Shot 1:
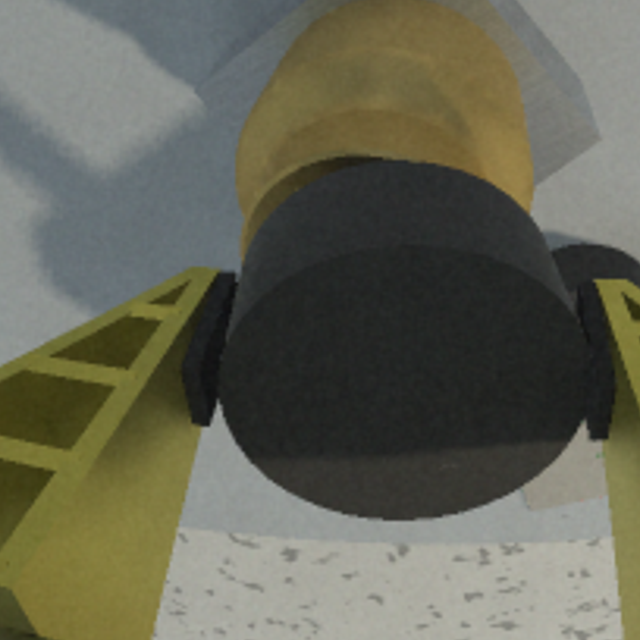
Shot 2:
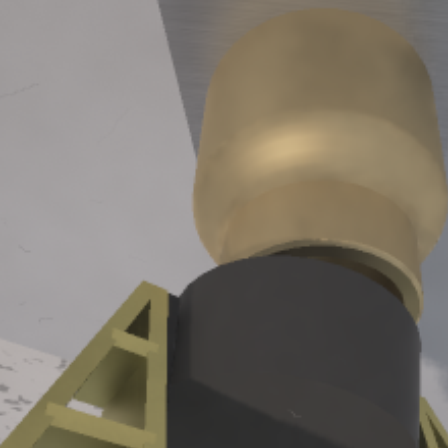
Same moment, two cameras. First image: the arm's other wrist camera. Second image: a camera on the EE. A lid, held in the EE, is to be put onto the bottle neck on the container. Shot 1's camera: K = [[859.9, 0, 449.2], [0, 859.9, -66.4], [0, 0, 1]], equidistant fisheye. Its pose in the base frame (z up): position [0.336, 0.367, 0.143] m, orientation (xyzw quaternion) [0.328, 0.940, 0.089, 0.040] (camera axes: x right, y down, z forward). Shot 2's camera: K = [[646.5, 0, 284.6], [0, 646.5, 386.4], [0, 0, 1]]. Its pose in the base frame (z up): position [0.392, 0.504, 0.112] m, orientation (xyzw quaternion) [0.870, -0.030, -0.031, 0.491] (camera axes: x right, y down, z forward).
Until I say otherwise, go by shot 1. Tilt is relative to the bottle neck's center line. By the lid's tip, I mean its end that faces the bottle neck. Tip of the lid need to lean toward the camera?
Yes
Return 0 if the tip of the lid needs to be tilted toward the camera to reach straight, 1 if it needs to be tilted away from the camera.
0
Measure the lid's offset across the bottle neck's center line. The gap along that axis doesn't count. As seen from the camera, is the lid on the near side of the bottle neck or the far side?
near
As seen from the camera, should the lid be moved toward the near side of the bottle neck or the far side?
far
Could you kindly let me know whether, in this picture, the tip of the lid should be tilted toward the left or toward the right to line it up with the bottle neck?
The tip should be tilted toward the right.
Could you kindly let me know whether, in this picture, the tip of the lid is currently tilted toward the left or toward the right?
The tip is tilted toward the left.
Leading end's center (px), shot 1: (398, 300)
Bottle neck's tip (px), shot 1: (367, 266)
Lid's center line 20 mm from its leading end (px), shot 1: (407, 397)
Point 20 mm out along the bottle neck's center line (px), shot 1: (350, 354)
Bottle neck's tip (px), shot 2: (319, 314)
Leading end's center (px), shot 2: (294, 344)
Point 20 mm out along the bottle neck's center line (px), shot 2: (319, 412)
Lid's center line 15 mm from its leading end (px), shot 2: (282, 420)
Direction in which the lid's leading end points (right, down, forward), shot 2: [0.13, -0.82, 0.55]
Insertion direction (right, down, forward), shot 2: [0.03, -0.86, 0.52]
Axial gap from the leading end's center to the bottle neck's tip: 8.5 mm
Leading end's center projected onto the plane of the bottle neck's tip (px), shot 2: (295, 305)
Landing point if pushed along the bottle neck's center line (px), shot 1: (402, 266)
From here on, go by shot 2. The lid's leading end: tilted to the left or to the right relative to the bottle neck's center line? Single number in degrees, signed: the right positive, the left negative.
6
